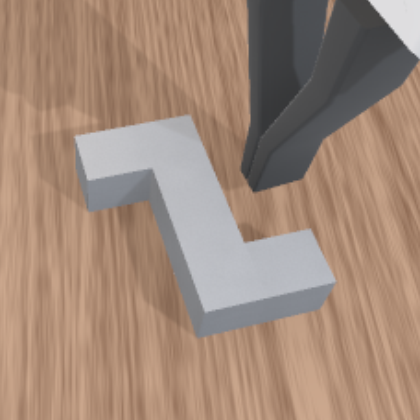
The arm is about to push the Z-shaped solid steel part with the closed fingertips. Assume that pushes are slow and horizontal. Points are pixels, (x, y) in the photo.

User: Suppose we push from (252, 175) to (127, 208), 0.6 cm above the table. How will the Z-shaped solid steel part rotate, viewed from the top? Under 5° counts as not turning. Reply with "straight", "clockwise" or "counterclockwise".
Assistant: counterclockwise

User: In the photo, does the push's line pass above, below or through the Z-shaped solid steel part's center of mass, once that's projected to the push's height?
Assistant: Above it

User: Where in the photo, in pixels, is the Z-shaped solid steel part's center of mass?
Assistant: (193, 220)

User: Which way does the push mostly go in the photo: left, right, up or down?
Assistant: left
